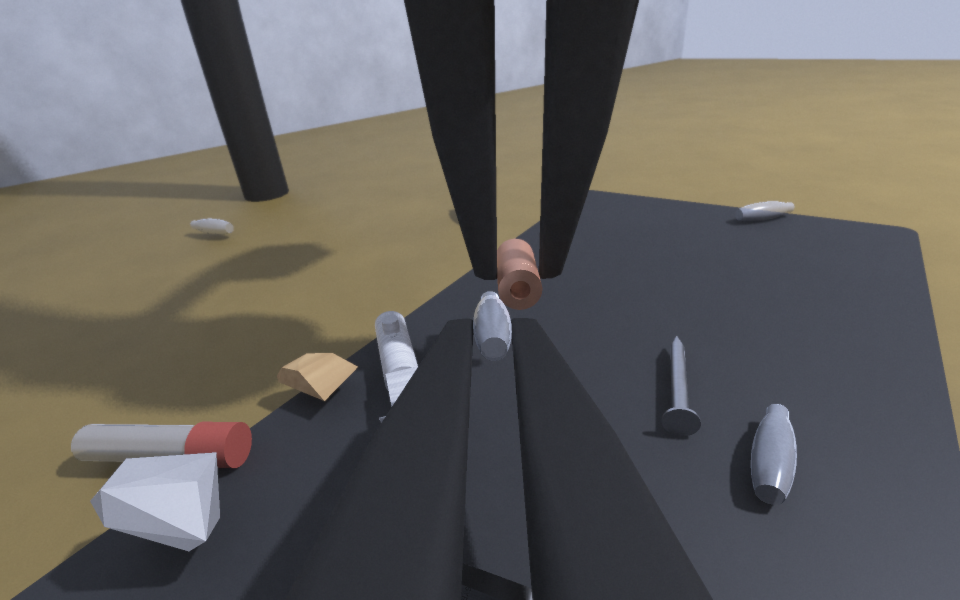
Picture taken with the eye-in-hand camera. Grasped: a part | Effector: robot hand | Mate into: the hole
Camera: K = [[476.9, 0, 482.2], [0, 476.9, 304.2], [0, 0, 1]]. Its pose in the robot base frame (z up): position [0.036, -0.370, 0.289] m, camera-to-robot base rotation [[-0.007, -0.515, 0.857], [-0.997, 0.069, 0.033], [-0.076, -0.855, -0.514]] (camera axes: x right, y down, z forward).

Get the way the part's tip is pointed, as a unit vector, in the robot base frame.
[0.99, 0.02, -0.14]

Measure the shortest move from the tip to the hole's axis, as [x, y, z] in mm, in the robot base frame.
[0.1, -10.9, 1.1]

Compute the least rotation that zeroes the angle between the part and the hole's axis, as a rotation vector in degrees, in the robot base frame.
[0, -4, -1]

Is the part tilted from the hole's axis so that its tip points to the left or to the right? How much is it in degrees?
1.4° left

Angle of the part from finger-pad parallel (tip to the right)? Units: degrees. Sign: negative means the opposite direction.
-1.7

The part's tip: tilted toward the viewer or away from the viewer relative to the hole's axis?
away

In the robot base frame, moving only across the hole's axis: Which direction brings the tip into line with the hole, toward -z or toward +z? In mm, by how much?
1.1 mm +z
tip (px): [489, 299]
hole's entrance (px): [520, 290]
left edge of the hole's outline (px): [510, 291]
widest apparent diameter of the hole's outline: 20 px
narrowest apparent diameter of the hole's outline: 18 px
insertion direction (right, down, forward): [0.00, -0.44, 0.90]
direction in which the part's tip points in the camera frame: [-0.02, -0.39, 0.92]
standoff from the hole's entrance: 3.6 mm
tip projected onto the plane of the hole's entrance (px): [489, 295]
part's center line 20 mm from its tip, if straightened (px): [490, 327]
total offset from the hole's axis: 11.0 mm
